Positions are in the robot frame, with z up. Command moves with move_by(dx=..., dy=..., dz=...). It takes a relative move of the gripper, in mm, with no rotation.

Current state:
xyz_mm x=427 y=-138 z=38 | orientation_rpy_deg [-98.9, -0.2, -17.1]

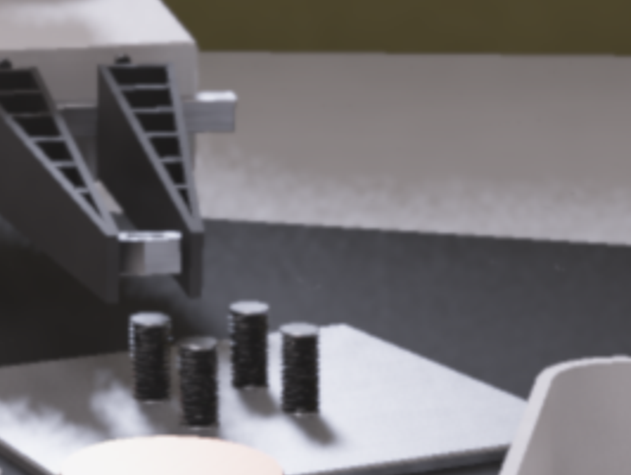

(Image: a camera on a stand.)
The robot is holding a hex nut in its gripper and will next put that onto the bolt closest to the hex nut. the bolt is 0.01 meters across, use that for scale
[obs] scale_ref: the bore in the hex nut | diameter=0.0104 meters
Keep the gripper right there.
move_by(dx=0, dy=0, dz=0)
